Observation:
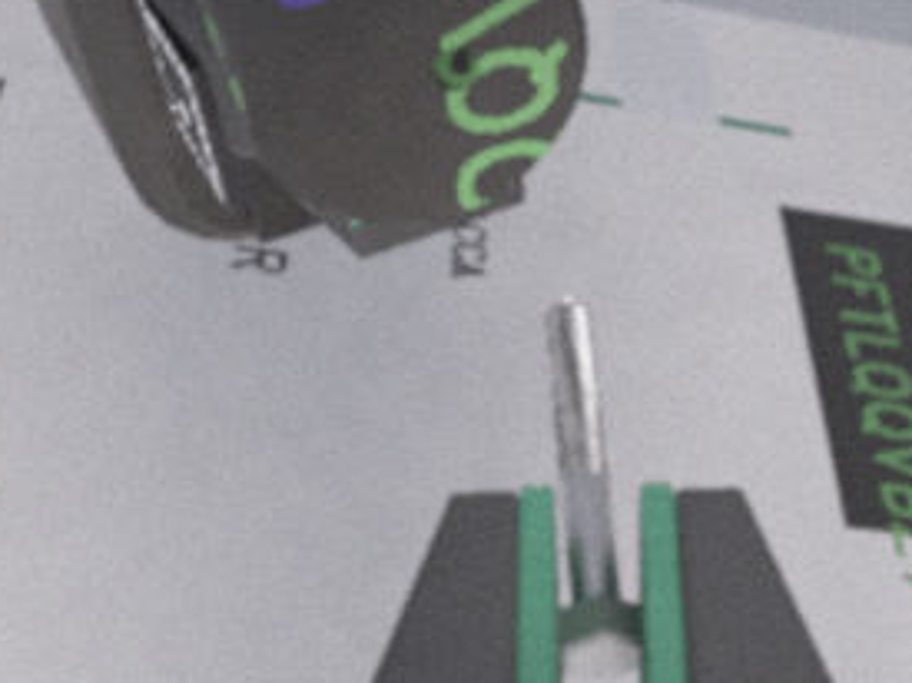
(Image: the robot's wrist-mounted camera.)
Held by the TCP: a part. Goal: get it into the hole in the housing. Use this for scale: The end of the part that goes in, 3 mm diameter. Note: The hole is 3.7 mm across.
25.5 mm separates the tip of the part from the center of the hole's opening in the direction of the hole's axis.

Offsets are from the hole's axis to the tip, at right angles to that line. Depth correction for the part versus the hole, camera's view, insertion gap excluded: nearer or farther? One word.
nearer
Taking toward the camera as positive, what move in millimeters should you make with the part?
0.9 mm
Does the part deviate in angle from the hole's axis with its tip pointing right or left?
right
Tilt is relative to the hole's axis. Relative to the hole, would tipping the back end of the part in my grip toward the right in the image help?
Yes
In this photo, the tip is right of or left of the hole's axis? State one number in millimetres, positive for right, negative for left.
-1.2
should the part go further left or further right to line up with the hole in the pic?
further right
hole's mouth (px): (455, 69)
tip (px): (567, 314)
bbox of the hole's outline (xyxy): [431, 47, 479, 91]
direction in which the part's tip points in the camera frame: [-0.10, -0.84, 0.54]
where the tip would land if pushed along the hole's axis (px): (446, 87)
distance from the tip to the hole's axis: 1.5 mm
